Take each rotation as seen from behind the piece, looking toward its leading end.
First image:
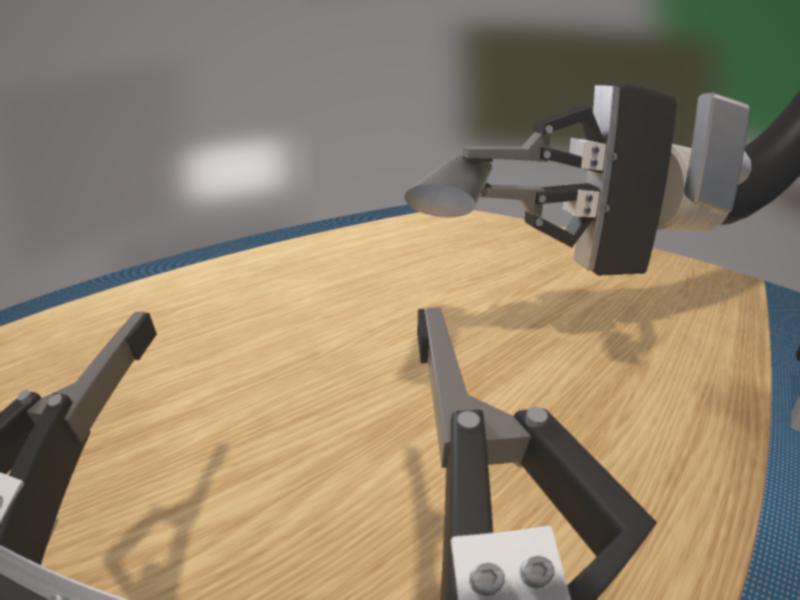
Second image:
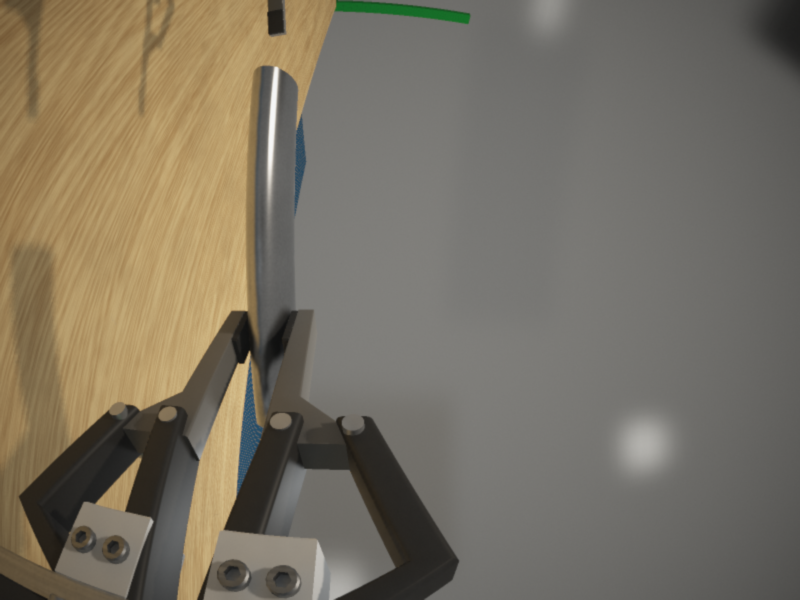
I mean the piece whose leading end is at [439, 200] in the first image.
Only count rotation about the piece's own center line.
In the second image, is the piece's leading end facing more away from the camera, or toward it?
Away
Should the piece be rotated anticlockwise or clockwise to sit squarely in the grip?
Clockwise
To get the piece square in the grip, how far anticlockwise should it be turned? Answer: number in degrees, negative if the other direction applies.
-2.2
